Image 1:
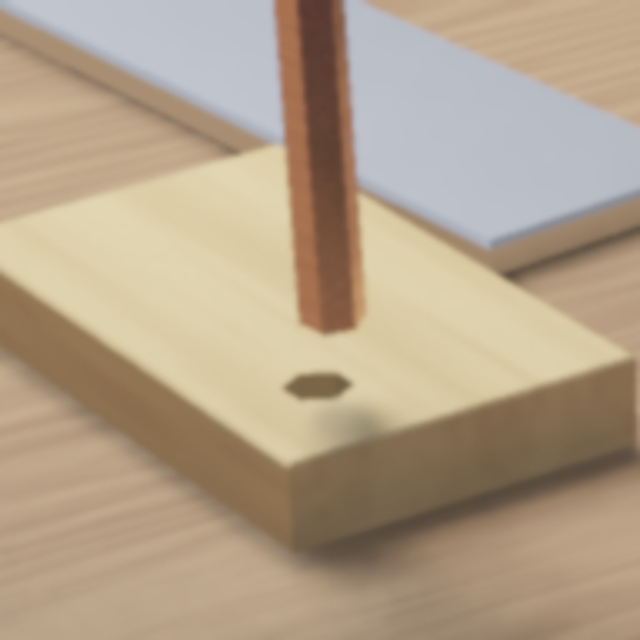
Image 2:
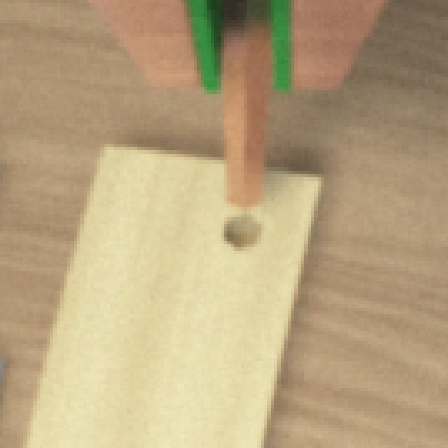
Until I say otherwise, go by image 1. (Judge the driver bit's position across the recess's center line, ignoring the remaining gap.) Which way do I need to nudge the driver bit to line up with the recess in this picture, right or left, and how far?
Left, 2 mm
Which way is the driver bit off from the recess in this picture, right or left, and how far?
Right, 2 mm
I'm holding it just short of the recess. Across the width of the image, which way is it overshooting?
To the right.
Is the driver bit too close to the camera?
Yes.
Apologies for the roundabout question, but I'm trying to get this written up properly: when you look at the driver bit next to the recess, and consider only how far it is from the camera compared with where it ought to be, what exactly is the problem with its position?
It's too close to the camera
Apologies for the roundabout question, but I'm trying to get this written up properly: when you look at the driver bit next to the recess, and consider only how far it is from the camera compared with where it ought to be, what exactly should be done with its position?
Move it farther from the camera
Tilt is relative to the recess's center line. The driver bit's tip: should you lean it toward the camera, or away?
toward
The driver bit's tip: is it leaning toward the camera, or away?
away
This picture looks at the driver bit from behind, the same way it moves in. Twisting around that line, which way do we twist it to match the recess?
Clockwise.
